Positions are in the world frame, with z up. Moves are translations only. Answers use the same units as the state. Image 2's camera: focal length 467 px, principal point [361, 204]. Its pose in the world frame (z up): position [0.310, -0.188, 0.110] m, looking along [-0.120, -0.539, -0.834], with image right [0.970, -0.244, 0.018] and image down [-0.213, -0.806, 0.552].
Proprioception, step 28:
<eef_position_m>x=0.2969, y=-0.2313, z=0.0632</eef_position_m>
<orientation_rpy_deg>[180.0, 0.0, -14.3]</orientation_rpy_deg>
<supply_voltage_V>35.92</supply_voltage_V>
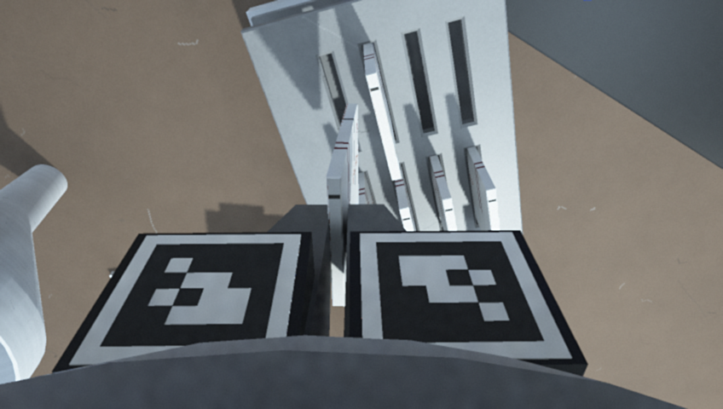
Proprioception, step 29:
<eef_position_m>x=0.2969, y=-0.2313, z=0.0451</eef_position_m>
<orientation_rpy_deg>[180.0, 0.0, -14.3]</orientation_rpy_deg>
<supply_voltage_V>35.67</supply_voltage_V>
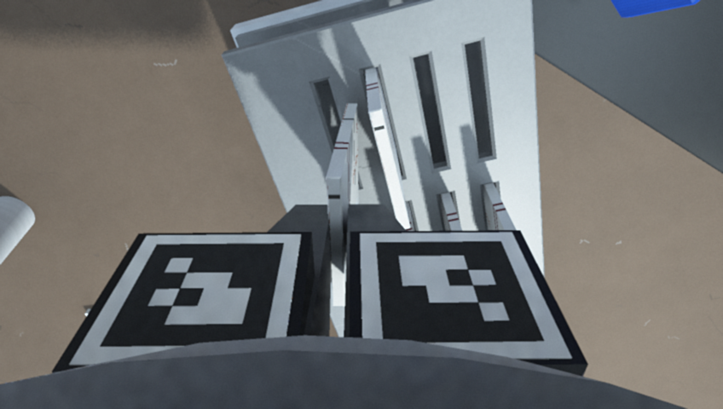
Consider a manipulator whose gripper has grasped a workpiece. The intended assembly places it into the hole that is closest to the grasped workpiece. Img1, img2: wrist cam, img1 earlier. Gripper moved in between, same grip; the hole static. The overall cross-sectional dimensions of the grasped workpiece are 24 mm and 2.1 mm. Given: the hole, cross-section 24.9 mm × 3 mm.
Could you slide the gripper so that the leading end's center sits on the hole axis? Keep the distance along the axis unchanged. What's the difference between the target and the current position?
x=-0.0020, y=0.0048, z=0.0000
